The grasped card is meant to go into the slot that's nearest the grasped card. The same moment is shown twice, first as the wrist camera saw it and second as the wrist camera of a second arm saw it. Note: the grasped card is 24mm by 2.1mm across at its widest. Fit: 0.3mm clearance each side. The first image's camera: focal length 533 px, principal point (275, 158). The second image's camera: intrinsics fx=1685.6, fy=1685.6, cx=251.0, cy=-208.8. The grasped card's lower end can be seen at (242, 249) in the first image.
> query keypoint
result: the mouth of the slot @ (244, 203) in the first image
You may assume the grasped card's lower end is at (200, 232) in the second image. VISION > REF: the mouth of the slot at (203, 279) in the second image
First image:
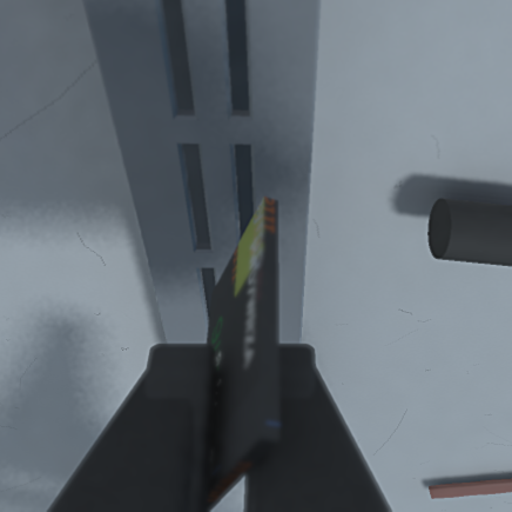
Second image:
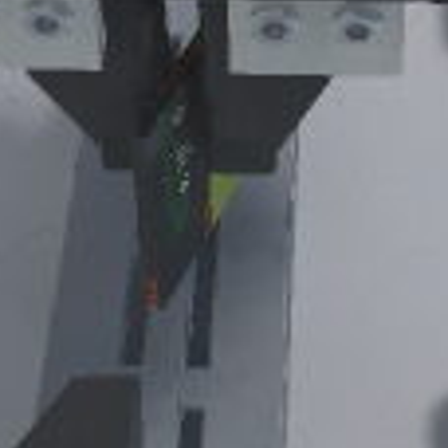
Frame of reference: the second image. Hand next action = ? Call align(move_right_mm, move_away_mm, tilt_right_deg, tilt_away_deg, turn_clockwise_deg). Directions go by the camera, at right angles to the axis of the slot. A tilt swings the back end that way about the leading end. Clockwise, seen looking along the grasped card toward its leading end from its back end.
align(-0.2, 0.0, -1, 0, -22)

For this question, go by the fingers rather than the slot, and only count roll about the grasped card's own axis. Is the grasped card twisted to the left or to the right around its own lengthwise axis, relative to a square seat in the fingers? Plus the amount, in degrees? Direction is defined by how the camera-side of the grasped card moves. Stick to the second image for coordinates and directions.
22 deg left
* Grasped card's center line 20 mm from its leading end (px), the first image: (234, 375)
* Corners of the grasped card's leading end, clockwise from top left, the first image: (264, 195), (278, 199), (224, 294), (211, 292)
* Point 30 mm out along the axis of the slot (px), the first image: (229, 377)
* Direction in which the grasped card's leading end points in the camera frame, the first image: [0.00, -0.65, 0.76]
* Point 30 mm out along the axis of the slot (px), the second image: (188, 126)
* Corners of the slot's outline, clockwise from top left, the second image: (200, 200), (221, 200), (207, 365), (185, 365)
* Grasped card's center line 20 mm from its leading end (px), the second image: (192, 128)
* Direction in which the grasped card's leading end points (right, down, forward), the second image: [0.03, 0.77, 0.63]
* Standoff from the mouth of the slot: 9.8 mm
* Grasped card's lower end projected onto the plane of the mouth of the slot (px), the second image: (205, 279)
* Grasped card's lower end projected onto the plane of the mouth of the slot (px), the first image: (246, 203)
